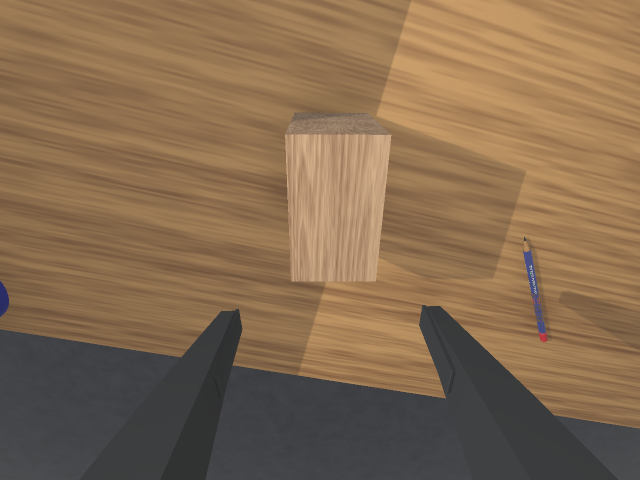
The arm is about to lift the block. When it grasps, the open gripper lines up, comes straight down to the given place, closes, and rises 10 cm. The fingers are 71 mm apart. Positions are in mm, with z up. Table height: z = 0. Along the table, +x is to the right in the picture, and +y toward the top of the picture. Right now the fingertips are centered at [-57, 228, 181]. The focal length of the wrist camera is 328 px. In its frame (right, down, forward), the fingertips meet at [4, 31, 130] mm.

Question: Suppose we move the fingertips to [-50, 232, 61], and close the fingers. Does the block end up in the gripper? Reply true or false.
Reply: true

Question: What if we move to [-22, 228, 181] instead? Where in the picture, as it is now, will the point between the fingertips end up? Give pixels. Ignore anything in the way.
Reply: [418, 316]

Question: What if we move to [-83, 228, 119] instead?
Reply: [279, 242]
